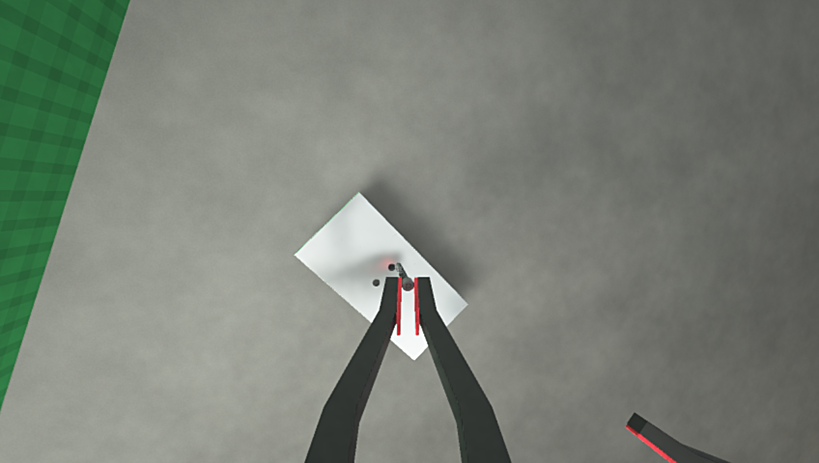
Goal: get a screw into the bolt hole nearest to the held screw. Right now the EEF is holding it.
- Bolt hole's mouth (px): [391, 267]
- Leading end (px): [398, 265]
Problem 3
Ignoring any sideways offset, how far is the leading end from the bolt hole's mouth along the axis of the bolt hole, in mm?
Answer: Unclear at this size: probably 3 to 25 mm. A closer look would help.
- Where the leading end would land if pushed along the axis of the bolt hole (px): [394, 261]
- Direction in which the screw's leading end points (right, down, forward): [-0.23, -0.27, 0.94]
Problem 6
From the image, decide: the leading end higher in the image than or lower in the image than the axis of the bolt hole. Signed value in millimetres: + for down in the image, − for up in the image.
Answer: -4.3
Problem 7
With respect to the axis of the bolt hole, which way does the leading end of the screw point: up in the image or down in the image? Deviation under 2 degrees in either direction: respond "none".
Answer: Up
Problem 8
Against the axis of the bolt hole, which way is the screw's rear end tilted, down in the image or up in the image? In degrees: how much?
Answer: Down, 9 degrees
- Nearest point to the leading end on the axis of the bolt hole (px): [395, 271]
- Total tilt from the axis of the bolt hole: 9 degrees
